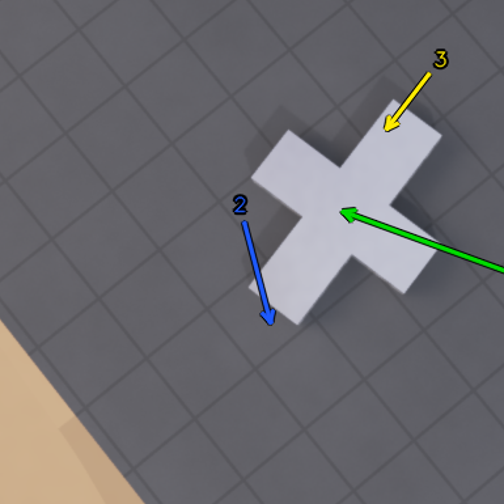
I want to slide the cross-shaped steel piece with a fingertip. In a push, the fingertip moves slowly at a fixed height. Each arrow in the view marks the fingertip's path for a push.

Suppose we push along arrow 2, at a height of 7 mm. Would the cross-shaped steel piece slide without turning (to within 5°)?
No
